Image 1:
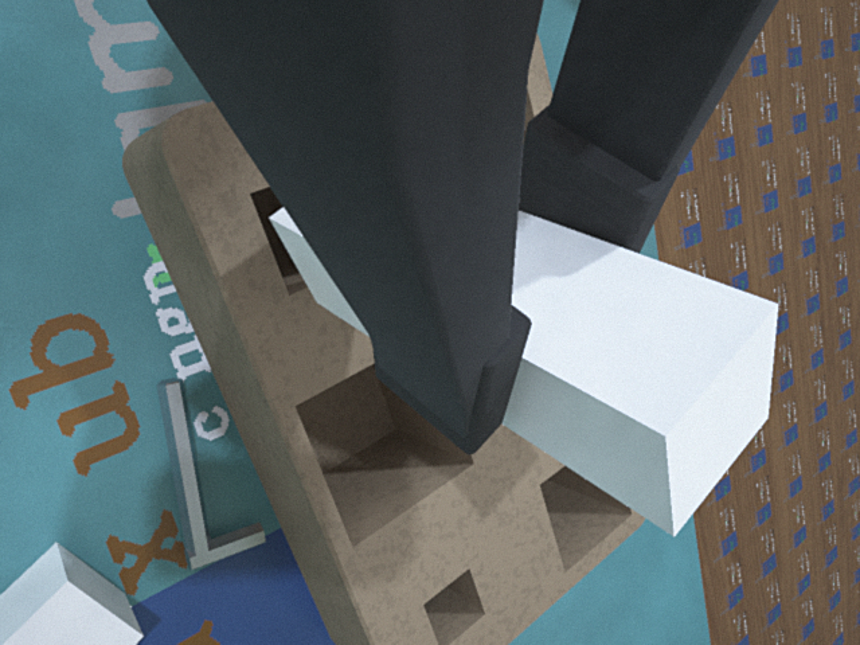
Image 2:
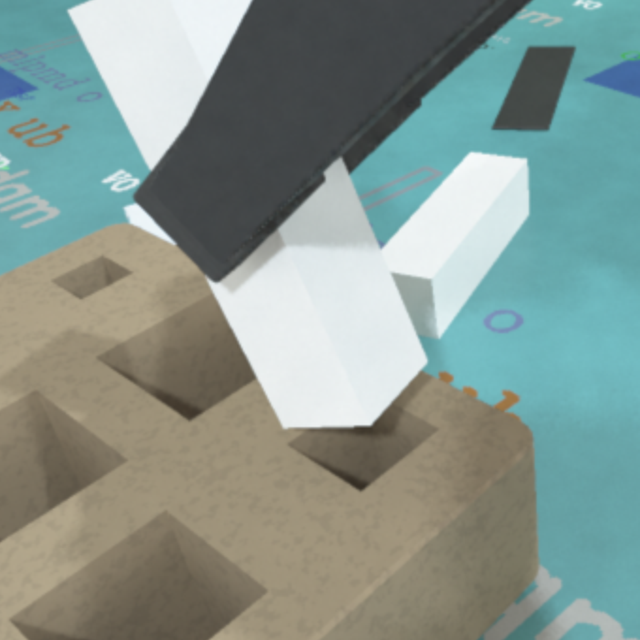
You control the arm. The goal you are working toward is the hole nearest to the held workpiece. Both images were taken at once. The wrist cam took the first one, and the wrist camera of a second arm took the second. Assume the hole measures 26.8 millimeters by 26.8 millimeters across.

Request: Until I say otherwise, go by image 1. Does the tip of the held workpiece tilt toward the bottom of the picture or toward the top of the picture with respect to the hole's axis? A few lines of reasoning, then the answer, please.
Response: Tip at [336, 229]
50 mm back along its center line: [483, 304]
If it were straight, that would be at [461, 225]
The difference has a component of 81.6 px toward the bottom of the picture
At about 5.41 px/mm, that's 81.6 / 5.41 = 15.1 mm
Its rear end leans asin(15.1 / 50) = 18° that way, so its tip points toward the top of the picture
So: Up
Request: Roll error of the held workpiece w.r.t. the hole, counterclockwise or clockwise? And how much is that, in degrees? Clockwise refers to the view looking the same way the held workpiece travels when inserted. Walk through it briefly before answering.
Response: Across its tip, its midline runs from [294, 262] to [377, 198]
Matched to the hole, that would run from [289, 249] to [380, 210]
So it's rolled about 15° counterclockwise
So: 15° counterclockwise
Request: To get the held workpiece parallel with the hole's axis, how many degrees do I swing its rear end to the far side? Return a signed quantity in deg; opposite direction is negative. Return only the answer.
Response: -8
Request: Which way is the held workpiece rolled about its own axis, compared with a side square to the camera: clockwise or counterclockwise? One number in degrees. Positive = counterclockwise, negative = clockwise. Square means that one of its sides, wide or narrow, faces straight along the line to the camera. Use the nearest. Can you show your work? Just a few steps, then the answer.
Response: Across its tip, its midline runs from [294, 262] to [377, 198]
Square to the camera, that would run from [312, 279] to [361, 179]
So it's rolled about 31° clockwise
So: -31
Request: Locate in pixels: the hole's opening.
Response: [316, 227]
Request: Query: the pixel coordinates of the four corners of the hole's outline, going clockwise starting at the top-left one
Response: [249, 193], [342, 160], [375, 256], [289, 295]
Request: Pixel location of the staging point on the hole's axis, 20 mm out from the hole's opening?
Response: [352, 225]
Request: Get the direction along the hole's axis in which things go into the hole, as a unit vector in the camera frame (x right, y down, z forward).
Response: [-0.56, -0.10, 0.82]
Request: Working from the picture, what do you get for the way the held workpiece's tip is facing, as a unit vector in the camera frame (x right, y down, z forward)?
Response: [-0.65, -0.38, 0.66]
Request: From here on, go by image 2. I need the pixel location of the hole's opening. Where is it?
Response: [363, 436]
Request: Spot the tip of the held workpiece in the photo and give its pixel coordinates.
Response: [356, 394]
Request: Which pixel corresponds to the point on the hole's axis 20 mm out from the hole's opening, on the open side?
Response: [351, 373]
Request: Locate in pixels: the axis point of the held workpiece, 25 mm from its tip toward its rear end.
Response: [314, 303]
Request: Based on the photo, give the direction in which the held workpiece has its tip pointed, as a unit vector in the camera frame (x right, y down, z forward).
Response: [0.32, 0.85, 0.41]
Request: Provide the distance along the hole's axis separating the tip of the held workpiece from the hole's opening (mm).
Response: 12.8
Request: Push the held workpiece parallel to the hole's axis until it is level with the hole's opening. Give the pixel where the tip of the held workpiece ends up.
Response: [364, 433]
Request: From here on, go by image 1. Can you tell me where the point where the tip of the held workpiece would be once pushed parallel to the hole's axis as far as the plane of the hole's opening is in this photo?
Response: [314, 230]
